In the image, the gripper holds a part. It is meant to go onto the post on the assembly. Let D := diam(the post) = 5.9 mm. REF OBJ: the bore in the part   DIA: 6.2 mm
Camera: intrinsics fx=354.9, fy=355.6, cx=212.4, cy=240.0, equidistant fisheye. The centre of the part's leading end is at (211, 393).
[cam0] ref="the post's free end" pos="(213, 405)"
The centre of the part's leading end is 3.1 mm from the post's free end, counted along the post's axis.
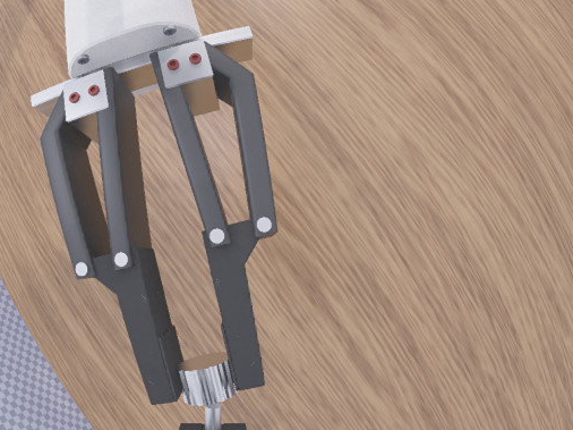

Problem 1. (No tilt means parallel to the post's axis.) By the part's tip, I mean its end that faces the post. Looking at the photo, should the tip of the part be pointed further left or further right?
It should be pointed further left.
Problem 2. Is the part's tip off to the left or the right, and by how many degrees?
The right, 14°
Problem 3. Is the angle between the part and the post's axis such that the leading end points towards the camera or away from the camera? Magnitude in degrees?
Towards, 1 degree
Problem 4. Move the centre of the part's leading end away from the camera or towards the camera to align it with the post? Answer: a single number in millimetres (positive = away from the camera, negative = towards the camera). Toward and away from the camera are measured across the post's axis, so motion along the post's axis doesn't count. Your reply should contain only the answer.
-3.8
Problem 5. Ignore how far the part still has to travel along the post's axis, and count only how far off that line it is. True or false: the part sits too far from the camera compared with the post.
True
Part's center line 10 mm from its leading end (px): (205, 369)
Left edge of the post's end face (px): (204, 405)
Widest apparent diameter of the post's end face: 17 px
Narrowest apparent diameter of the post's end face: 6 px
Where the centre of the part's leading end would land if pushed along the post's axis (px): (211, 401)
